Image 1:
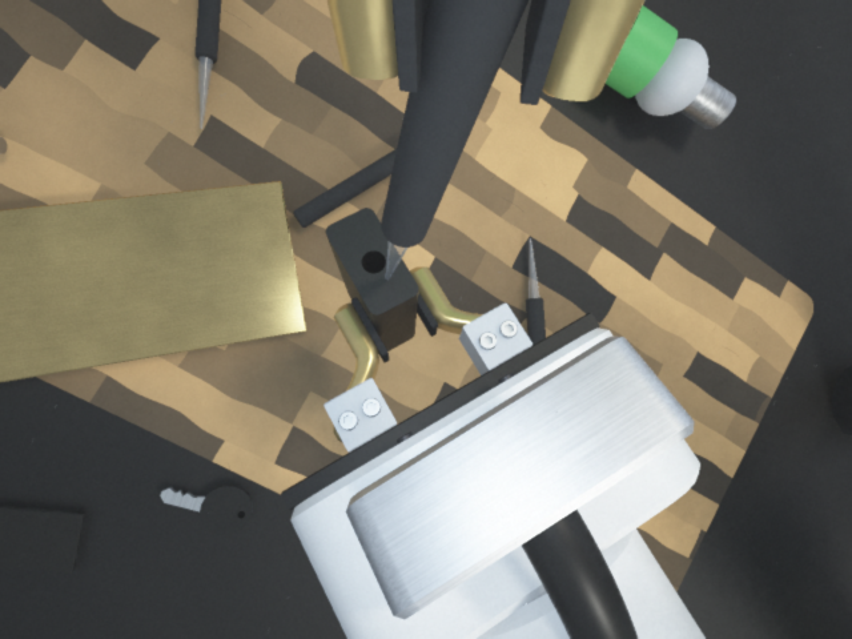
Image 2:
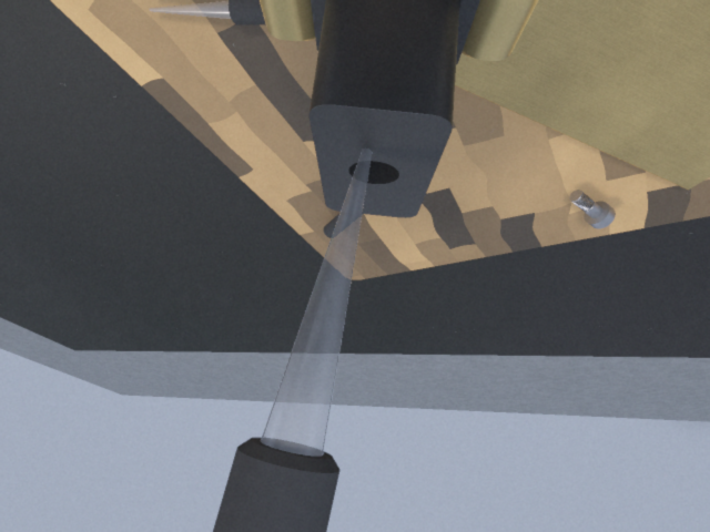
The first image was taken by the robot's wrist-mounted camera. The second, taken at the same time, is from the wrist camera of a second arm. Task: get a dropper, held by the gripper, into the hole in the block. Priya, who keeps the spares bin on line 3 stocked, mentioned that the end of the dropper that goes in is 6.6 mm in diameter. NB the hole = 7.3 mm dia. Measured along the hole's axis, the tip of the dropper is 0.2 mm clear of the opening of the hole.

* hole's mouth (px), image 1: [373, 262]
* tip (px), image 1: [387, 278]
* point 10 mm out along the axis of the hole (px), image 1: [371, 249]
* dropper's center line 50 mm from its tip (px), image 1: [413, 199]
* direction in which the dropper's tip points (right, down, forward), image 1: [-0.20, 0.24, 0.95]
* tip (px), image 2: [367, 151]
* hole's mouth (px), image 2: [373, 173]
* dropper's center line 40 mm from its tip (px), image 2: [281, 489]
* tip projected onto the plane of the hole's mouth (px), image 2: [367, 149]
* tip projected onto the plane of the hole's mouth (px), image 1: [387, 278]
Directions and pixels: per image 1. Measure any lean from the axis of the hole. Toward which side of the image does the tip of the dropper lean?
Left
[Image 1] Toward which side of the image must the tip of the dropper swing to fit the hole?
Right
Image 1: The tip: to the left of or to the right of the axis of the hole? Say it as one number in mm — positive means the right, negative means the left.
+3.4
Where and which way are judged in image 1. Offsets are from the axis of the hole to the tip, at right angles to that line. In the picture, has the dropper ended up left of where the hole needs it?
No
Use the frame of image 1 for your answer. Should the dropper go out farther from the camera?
Yes
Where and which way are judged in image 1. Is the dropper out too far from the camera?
No
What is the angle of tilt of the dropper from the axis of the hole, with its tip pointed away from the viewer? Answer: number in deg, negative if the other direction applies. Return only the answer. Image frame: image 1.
+1
